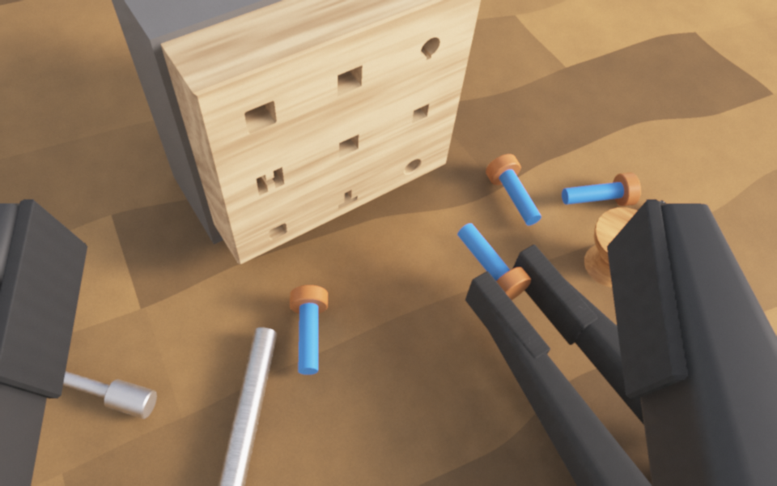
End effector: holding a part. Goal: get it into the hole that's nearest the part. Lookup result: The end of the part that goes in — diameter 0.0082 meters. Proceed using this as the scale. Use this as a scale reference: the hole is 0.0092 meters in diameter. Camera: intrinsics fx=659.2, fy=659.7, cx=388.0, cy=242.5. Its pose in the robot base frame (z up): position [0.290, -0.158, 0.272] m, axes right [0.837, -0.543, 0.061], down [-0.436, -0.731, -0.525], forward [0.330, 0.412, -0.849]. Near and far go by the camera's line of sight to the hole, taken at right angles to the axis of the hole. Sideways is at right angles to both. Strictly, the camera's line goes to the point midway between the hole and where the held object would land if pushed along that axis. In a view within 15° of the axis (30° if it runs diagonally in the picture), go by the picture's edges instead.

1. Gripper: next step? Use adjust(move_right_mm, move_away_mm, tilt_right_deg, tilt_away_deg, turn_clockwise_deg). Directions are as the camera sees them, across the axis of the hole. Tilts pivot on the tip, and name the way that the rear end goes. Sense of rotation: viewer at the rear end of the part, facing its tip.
adjust(-0.3, -0.3, 0, 0, 0)
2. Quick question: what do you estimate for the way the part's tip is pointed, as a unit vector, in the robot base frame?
[0.00, 1.00, -0.01]
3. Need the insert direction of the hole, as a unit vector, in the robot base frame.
[0.00, 1.00, 0.00]
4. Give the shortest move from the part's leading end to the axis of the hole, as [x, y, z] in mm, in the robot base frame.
[-0.4, 0.0, 0.2]
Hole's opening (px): [412, 166]
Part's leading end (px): [464, 229]
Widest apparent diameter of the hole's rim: 19 px
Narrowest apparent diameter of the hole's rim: 9 px
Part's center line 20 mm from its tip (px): [492, 263]
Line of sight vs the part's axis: 68°
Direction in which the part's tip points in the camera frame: [-0.54, -0.73, 0.42]
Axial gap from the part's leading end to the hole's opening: 41 mm
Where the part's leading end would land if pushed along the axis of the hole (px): [413, 166]
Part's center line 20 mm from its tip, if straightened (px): [492, 263]
